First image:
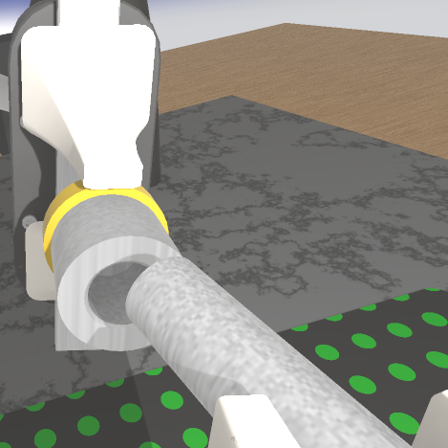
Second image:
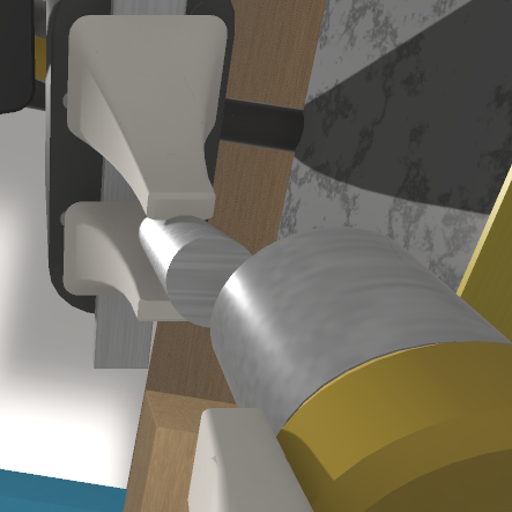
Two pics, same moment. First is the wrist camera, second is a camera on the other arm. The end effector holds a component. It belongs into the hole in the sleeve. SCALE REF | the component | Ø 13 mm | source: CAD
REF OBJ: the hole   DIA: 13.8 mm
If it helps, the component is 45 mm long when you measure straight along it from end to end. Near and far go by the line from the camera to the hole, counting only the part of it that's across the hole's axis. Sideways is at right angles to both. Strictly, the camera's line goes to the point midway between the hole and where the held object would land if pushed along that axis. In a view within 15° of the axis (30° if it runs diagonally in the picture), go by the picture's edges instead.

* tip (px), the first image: [161, 292]
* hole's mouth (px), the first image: [125, 296]
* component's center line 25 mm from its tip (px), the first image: [297, 427]
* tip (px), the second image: [213, 282]
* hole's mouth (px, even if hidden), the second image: [316, 318]
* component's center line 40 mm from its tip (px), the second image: [172, 236]
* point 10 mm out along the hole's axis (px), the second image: [283, 271]
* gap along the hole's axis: 11 mm
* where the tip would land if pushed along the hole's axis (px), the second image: [240, 336]
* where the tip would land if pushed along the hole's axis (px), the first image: [143, 255]
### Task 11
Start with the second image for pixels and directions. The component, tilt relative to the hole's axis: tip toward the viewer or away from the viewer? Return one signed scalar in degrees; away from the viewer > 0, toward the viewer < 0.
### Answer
-20.7
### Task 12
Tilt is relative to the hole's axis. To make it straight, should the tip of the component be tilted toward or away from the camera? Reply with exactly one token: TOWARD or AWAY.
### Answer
AWAY
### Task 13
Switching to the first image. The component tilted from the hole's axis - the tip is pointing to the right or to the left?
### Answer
left
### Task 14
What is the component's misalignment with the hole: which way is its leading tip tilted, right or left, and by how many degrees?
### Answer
Left, 16.9 degrees
